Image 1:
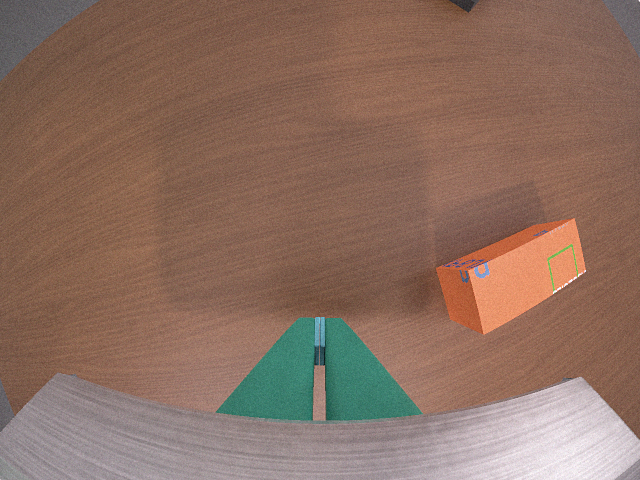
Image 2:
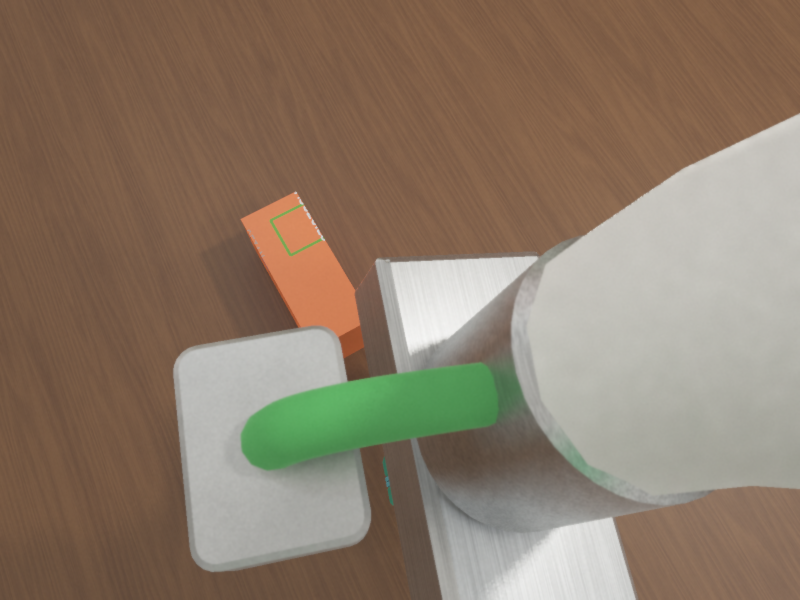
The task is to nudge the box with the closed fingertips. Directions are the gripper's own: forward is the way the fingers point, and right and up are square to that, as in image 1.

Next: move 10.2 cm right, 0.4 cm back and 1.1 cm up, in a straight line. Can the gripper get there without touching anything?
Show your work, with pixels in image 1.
Path of the gripper's tip: [319, 326] to [531, 298]
Height above the table: 1.5 cm to 2.2 cm
After 5.1 cm, a finger hits the box at [480, 319].
Answer: No.

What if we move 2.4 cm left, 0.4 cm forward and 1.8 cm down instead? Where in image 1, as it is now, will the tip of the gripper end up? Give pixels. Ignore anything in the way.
[268, 352]

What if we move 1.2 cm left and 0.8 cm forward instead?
[293, 317]

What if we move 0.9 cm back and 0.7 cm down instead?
[320, 352]
